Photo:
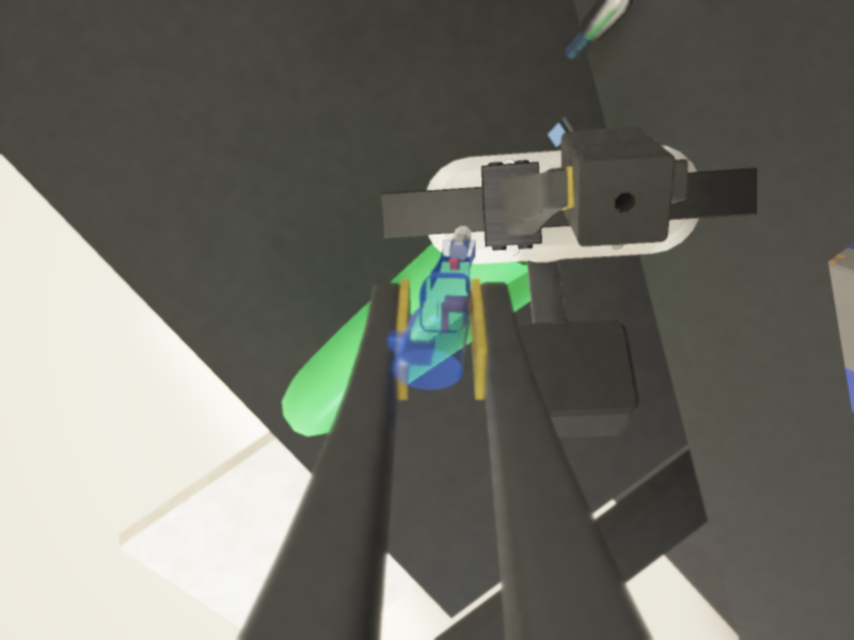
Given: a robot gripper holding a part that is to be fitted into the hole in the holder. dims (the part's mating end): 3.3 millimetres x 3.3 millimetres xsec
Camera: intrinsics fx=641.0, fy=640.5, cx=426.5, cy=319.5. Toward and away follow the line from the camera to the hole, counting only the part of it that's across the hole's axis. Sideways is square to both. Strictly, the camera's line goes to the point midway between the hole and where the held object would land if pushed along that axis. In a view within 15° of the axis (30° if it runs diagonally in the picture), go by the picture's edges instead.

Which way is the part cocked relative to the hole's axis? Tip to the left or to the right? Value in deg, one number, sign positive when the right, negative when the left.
1.5

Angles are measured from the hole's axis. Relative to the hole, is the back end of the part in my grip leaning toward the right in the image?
No

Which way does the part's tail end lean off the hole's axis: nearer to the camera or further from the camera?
nearer

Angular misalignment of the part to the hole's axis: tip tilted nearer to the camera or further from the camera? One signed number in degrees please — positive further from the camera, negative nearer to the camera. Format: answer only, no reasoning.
6.5

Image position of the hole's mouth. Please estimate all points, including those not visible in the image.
(625, 202)

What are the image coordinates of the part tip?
(463, 234)

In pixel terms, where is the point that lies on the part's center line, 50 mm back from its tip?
(436, 334)

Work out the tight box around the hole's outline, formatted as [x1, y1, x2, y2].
[615, 192, 635, 212]

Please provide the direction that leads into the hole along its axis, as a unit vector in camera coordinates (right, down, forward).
[0.05, -0.46, 0.89]

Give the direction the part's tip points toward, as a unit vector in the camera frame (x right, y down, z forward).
[0.12, -0.37, 0.92]

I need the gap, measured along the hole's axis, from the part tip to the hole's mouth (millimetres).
2.2 mm

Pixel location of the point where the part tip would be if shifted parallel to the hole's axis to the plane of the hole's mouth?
(463, 230)

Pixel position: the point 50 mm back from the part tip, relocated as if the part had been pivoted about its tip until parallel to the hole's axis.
(462, 369)

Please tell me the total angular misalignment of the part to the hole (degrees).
6.7°
